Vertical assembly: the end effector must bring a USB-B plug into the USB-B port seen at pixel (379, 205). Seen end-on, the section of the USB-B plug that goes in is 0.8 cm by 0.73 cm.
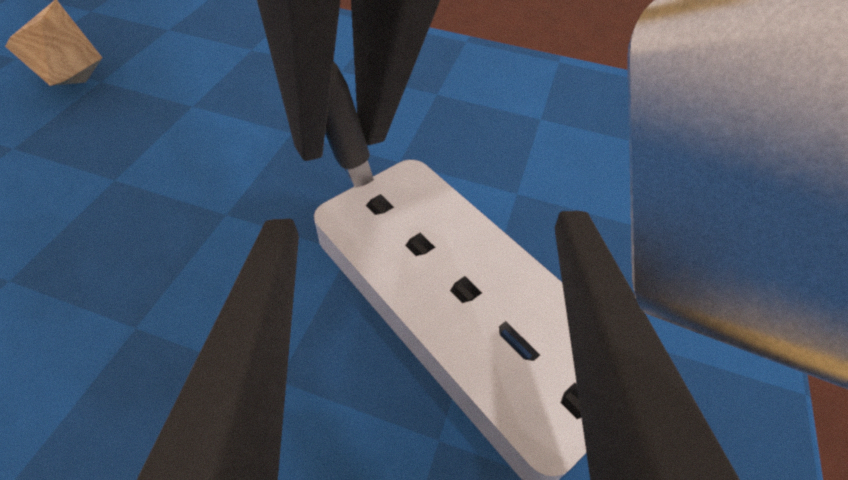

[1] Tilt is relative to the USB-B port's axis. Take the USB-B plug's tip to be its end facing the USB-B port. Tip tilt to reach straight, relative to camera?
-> 3° toward the camera.
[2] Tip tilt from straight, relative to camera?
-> 3° away from the camera.
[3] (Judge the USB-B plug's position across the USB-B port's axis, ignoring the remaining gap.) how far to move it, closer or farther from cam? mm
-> closer, 8.5 mm
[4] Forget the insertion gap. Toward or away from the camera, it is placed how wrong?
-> Too far away from the camera
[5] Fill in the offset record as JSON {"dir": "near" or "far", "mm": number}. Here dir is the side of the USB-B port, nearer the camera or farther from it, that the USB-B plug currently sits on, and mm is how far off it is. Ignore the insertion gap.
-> {"dir": "far", "mm": 8.5}
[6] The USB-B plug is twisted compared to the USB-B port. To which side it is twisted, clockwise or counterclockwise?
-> Clockwise
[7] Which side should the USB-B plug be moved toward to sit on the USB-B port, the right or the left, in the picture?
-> right
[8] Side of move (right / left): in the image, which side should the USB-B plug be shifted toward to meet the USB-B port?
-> Right
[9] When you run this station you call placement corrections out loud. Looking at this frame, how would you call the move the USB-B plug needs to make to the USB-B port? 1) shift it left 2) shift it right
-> 2
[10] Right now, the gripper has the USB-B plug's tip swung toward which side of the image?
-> Right
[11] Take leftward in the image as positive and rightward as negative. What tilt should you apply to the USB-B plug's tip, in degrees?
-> 10°
